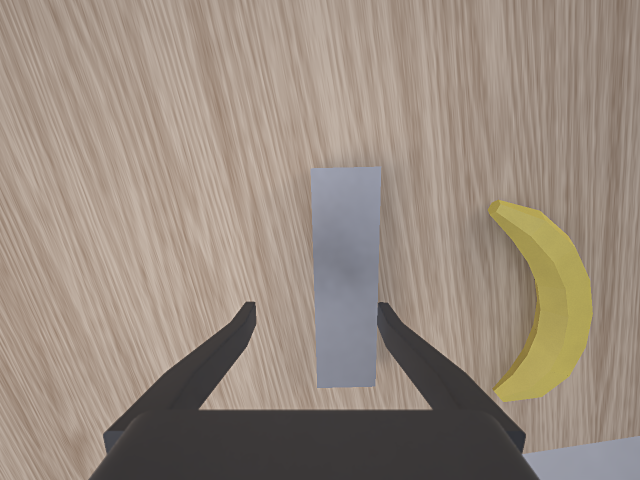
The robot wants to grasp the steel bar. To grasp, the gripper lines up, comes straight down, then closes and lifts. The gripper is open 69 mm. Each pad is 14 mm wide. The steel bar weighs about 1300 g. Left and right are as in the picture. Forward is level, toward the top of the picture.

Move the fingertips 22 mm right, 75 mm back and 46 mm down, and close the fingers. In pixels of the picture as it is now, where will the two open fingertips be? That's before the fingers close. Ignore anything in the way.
[301, 371] and [388, 371]

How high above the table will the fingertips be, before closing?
10 mm

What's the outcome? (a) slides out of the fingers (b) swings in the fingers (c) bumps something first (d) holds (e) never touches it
b
